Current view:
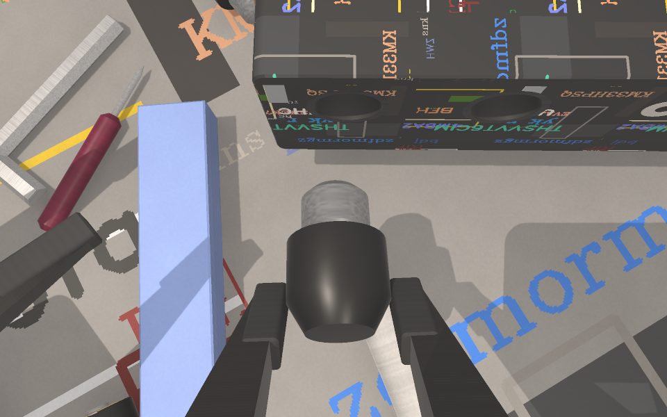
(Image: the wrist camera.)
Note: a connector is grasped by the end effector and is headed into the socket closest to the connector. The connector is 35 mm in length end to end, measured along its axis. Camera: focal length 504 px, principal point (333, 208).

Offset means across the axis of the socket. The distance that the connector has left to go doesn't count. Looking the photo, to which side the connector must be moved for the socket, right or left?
Right
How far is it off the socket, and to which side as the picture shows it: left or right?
3.2 mm to the left
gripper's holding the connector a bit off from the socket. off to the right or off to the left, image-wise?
to the left
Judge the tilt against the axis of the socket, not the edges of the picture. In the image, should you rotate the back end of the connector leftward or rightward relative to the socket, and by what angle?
Leftward, 3°
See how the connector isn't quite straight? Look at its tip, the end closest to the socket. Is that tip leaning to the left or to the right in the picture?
Left
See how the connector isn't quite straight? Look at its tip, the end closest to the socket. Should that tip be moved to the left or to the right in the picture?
Right
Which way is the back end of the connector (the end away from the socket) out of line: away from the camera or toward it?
Toward it
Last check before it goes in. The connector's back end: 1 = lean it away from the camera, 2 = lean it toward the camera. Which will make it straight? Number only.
1
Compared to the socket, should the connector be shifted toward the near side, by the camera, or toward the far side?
Toward the near side, 2.6 mm.
